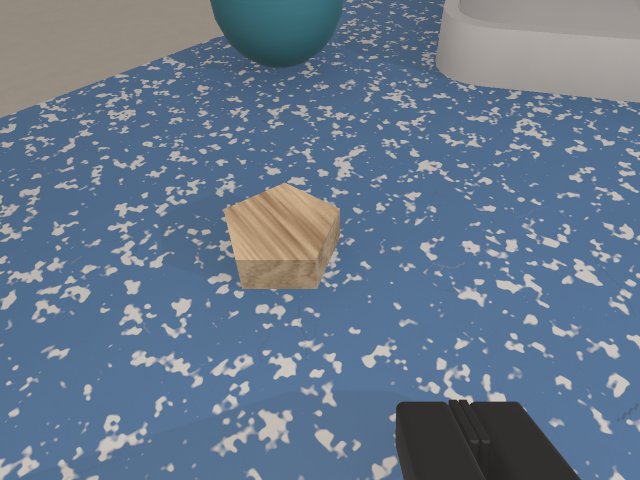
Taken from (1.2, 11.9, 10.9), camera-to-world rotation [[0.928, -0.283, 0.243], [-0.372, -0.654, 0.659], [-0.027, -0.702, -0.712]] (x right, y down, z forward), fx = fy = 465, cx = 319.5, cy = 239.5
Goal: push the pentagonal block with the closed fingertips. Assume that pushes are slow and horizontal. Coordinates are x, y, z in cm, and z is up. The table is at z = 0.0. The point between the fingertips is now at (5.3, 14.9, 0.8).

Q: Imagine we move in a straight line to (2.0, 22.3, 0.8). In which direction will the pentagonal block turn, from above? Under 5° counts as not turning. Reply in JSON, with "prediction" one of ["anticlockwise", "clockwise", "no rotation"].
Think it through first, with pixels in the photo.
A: The push goes from (456, 423) to (226, 243).
In the photo, it goes mostly left.
The center of mass is at (281, 237).
The push's line passes below the center of mass.
Pushing left, below the center of mass, turns it clockwise.
Answer: {"prediction": "clockwise"}

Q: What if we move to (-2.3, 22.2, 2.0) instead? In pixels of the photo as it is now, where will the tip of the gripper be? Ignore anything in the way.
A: (61, 260)

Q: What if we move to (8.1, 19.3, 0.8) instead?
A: (452, 249)
